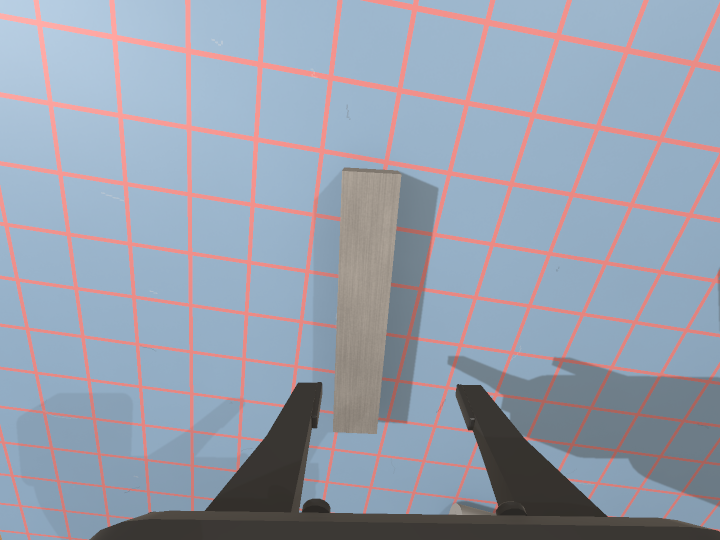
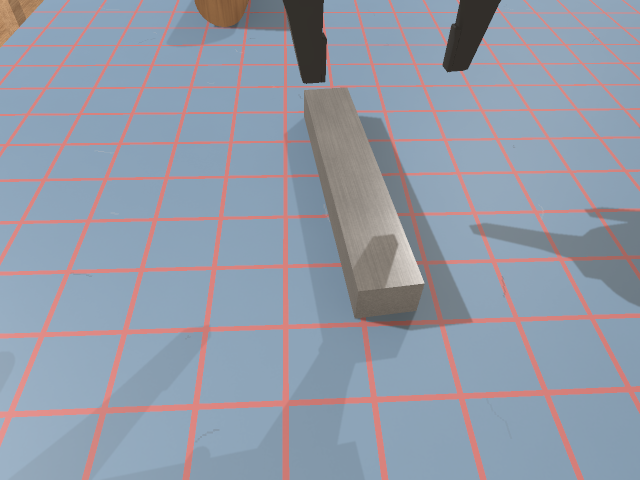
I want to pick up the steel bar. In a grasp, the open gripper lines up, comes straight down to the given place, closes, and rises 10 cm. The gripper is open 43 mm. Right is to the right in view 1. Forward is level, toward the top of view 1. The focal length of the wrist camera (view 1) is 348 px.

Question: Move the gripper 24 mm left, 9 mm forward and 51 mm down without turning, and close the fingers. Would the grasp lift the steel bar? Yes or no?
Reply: No

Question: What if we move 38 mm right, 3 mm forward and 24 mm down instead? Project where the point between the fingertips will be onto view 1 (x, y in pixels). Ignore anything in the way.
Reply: (483, 340)

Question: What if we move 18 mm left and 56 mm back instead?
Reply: (338, 507)

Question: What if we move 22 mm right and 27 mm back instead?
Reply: (449, 450)
